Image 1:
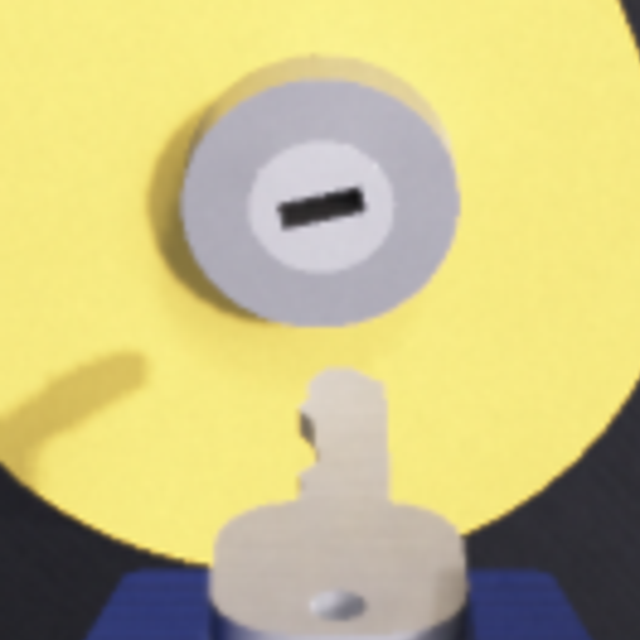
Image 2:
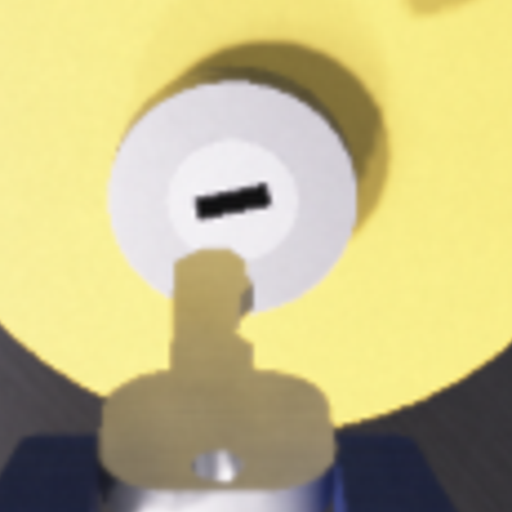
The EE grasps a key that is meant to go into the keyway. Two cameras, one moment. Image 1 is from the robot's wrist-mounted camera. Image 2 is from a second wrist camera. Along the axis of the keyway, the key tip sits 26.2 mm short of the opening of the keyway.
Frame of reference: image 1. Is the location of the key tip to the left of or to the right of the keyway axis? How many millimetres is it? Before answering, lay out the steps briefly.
Tip at (338,382), keyway at (321,208)
Gap along the axis ≈ 26.2 mm
Pushed straight in, it lands at (332,246)
Its miss has a component of 9.3 px to the right
Scale that way ≈ 10.16 px/mm
Offset = 9.3 / 10.16 = 0.9 mm
Answer: right, 0.9 mm

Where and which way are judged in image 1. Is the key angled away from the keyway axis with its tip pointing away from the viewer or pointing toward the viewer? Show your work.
If it were straight, the key would be seen about 31° from end-on
It's seen about 27° from end-on
Its tail end leans 31 - 27 = 4° toward the viewer, so its tip points away from the viewer
Answer: away

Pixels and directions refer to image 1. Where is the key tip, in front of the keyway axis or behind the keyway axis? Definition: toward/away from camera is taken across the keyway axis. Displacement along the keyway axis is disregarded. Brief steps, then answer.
Image 1: tip at (338,382), keyway at (321,208)
Image 2: tip at (217,259), keyway at (232,202)
Let g be the gap along the axis, d the offset away from image 1's camera, and s the offset to the right in image 1
s ≈ 0.9 mm
In image 1 it looks 15.4 mm out along the axis: 0.44 g + 0.9 d = 15.4
In image 2 it looks 5.6 mm out along the axis: 0.36 g - 0.93 d + 0.07 s = 5.6
Solving: g = 26.3 mm, d = 4.2 mm
Answer: behind

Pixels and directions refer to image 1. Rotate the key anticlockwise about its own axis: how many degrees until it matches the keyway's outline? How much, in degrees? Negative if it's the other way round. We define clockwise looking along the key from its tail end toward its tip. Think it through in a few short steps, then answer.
Across its tip, its midline runs from (324,382) to (352,382)
Matched to the keyway, that would run from (324,385) to (352,379)
So it's rolled about 13° clockwise
Answer: +13

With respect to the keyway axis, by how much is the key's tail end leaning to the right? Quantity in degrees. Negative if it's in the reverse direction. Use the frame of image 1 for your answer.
-1

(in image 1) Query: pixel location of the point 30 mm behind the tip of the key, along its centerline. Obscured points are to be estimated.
(338,561)

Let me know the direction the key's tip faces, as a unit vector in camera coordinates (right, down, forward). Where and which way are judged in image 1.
[0.00, -0.49, 0.87]

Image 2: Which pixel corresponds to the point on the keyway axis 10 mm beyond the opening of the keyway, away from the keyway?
(231,236)

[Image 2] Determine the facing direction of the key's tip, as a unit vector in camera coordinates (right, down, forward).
[0.00, -0.49, 0.87]

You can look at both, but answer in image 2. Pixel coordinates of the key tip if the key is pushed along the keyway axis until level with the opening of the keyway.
(223,165)
